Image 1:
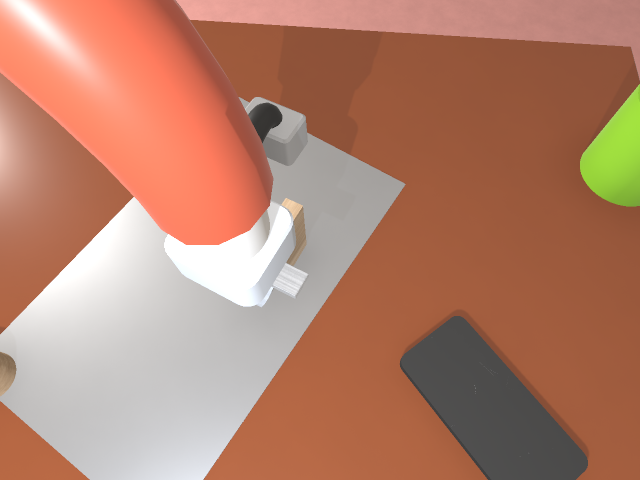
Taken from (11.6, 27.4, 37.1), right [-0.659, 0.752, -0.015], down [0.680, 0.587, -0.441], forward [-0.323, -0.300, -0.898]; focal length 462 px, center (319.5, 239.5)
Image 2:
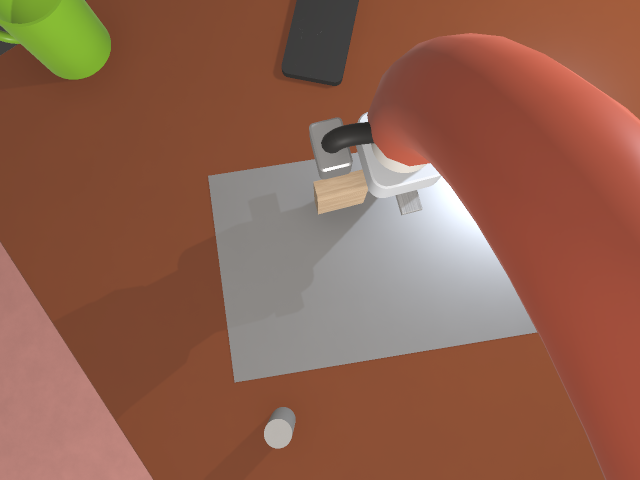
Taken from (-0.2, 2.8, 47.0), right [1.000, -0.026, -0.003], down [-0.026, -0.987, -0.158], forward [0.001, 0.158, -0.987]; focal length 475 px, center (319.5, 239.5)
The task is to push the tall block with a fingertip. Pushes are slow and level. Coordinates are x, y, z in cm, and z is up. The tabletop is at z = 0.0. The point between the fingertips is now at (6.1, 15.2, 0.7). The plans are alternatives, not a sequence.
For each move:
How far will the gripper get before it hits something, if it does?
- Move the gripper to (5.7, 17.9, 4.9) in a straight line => All the way
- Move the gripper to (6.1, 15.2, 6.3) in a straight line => All the way
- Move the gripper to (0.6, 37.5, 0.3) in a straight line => About 12.6 cm
